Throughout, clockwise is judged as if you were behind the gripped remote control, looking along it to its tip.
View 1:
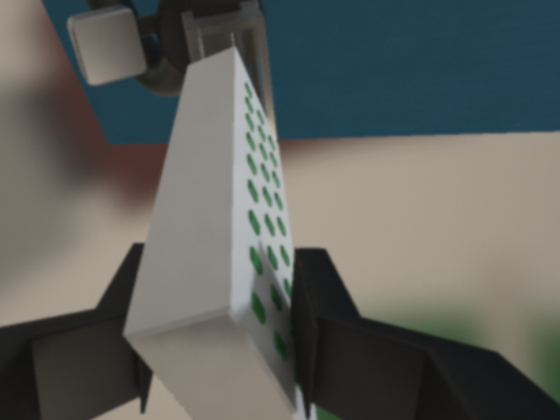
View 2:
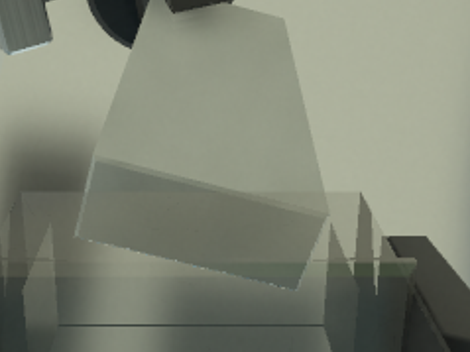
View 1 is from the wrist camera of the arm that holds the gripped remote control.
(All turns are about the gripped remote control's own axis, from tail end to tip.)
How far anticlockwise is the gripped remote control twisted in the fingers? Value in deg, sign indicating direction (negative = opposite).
24
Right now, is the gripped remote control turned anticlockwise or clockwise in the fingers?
Anticlockwise
